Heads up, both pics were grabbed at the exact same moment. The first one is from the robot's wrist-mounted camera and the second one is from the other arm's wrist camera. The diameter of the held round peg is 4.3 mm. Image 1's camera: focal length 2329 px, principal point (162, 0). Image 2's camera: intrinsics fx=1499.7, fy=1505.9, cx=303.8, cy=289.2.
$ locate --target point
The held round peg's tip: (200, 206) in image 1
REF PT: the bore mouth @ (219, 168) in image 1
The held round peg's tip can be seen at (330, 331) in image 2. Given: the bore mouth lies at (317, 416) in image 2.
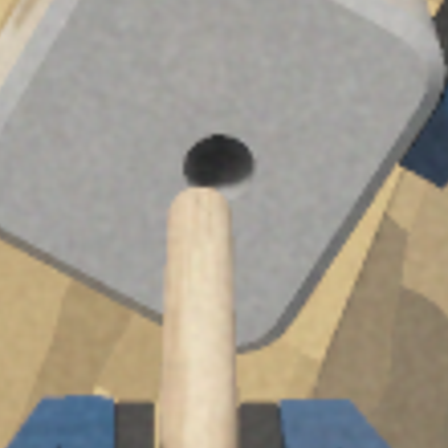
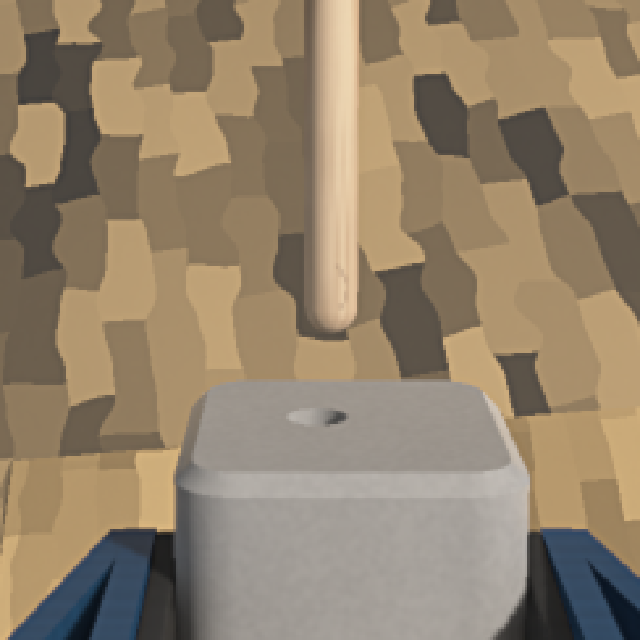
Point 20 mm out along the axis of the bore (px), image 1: (220, 288)
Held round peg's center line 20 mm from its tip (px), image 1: (199, 337)
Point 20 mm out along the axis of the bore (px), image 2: (317, 175)
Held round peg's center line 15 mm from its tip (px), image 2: (331, 148)
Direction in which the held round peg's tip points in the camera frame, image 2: [0.00, 0.98, 0.20]
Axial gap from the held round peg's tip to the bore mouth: 7.0 mm
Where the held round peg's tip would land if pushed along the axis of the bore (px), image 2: (330, 414)
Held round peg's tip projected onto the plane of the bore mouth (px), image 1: (200, 168)
